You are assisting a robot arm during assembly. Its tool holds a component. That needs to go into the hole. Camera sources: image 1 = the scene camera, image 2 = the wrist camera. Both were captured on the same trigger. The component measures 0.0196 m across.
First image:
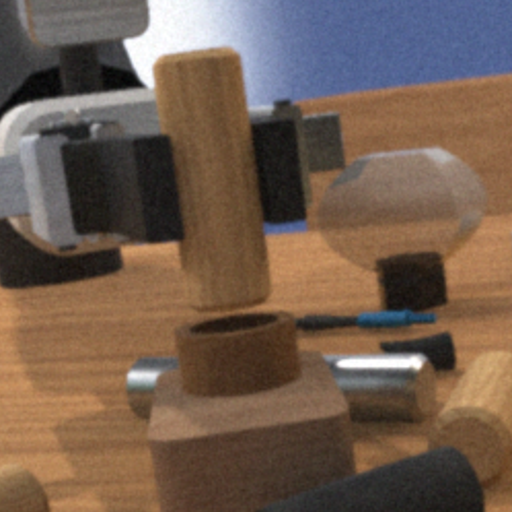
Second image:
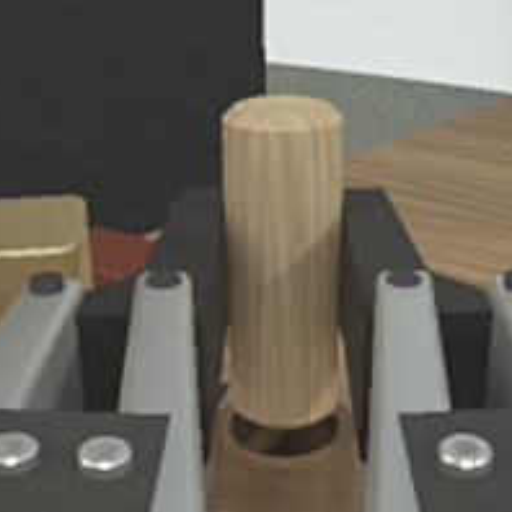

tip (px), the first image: (231, 305)
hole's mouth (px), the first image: (233, 323)
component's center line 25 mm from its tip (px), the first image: (215, 195)
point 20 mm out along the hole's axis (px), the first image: (221, 235)
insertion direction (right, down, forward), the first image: [0.12, 0.97, 0.22]
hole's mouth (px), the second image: (283, 425)
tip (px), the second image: (284, 406)
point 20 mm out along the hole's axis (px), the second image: (283, 331)
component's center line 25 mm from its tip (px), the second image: (283, 283)
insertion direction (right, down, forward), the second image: [0.01, 0.95, 0.32]
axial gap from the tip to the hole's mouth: 4.1 mm
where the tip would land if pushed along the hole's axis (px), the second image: (284, 425)
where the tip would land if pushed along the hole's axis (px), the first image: (233, 323)
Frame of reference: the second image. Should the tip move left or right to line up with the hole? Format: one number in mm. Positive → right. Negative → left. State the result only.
-0.1
